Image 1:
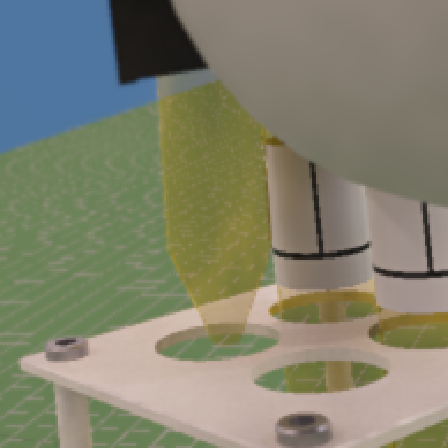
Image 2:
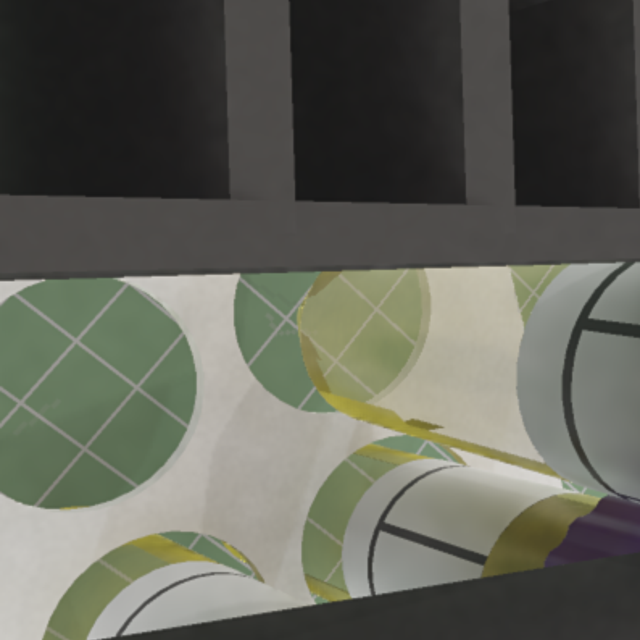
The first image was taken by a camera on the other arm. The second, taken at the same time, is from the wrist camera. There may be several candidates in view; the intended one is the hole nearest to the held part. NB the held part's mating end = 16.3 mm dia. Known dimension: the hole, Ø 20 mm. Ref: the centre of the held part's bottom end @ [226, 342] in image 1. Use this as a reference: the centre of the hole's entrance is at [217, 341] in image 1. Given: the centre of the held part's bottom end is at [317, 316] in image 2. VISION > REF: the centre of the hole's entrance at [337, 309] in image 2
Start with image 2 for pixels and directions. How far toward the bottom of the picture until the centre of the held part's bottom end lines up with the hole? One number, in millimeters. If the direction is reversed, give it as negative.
-0.8
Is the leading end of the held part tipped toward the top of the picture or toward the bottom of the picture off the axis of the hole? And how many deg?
2.1 degrees up
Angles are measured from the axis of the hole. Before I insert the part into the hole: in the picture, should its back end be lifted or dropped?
Lifted
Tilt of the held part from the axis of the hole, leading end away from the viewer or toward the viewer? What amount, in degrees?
0.3 degrees toward
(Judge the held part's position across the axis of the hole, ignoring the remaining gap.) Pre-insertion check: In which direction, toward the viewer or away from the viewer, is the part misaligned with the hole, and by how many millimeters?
Toward the viewer, 2.0 mm
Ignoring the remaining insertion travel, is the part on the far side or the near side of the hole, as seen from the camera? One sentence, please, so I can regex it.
It is on the near side.
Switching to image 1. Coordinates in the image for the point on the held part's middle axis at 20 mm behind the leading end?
[217, 212]
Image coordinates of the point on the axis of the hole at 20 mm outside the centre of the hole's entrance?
[205, 213]
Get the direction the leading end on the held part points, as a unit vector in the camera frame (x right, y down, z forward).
[0.07, 1.00, -0.03]
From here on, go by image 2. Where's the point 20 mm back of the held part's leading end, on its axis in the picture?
[421, 334]
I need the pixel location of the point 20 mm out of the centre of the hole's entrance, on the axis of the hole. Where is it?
[442, 317]
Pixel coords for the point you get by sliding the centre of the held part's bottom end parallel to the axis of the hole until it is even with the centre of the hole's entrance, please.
[316, 316]
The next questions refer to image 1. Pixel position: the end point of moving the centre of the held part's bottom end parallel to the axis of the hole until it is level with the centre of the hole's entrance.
[226, 343]
